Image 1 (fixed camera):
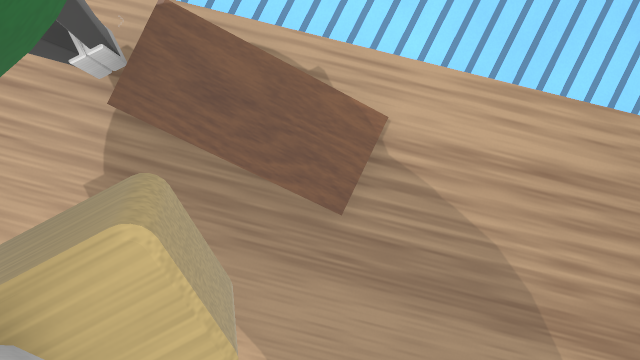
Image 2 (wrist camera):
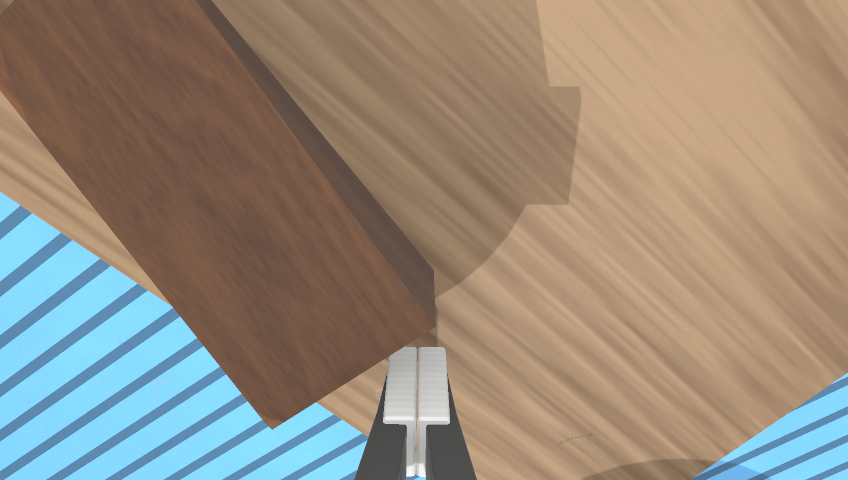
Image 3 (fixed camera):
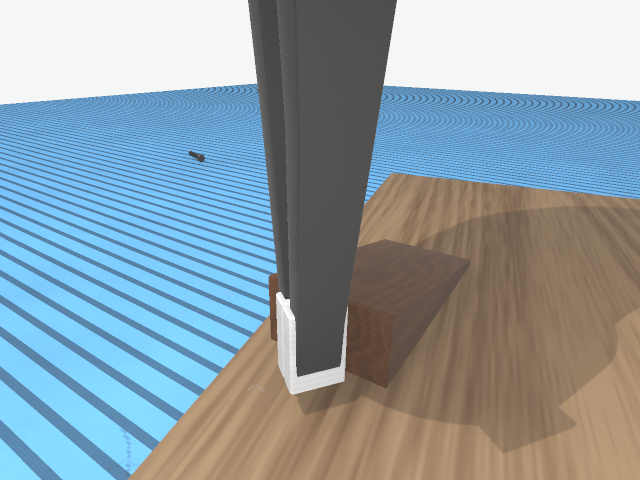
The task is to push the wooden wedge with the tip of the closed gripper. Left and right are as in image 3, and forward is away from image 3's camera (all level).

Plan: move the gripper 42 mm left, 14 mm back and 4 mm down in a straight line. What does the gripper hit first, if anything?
Nothing
